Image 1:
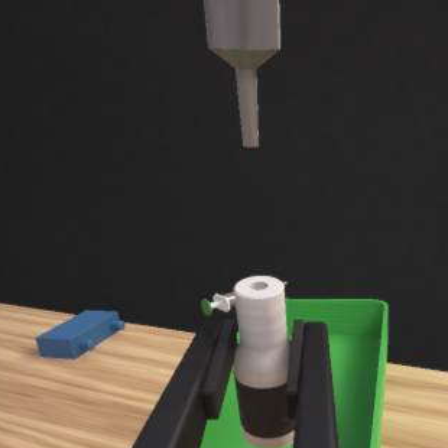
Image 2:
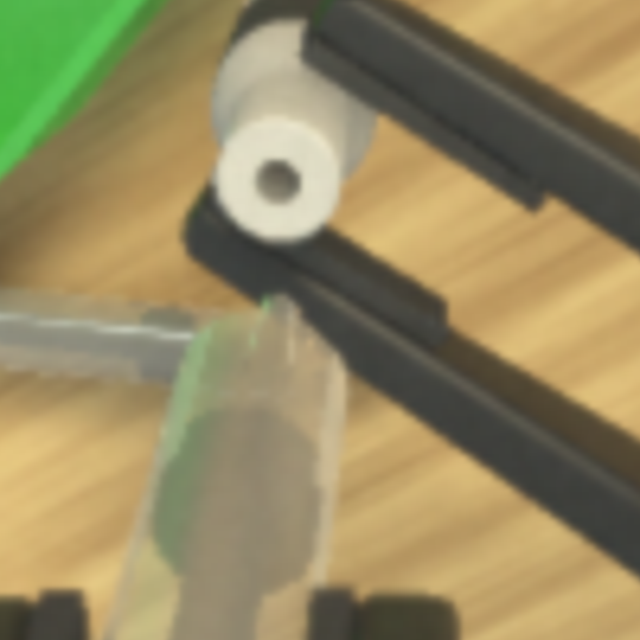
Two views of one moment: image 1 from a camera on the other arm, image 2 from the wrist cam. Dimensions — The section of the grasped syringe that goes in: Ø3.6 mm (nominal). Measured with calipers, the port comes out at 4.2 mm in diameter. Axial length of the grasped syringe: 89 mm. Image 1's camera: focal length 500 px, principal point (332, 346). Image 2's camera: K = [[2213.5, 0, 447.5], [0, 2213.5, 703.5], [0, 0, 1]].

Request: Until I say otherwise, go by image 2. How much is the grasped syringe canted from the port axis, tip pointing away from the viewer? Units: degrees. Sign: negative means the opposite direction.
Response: 2

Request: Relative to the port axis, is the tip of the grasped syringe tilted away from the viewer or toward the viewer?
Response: Away

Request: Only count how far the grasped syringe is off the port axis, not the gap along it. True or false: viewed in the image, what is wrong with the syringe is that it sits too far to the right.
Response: True

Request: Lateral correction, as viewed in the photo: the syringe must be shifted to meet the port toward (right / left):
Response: Left

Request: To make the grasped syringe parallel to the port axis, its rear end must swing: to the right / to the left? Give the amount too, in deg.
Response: 0 degrees
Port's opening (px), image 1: (258, 285)
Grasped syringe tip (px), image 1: (250, 145)
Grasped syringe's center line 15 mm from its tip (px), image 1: (244, 51)
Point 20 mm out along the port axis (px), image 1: (250, 194)
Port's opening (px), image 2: (277, 182)
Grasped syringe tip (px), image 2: (278, 312)
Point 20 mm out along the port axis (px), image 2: (257, 265)
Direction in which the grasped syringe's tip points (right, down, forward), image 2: [0.01, -0.51, 0.86]
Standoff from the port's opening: 29.7 mm
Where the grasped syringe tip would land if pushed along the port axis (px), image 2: (305, 182)
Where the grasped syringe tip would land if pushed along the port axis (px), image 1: (263, 290)
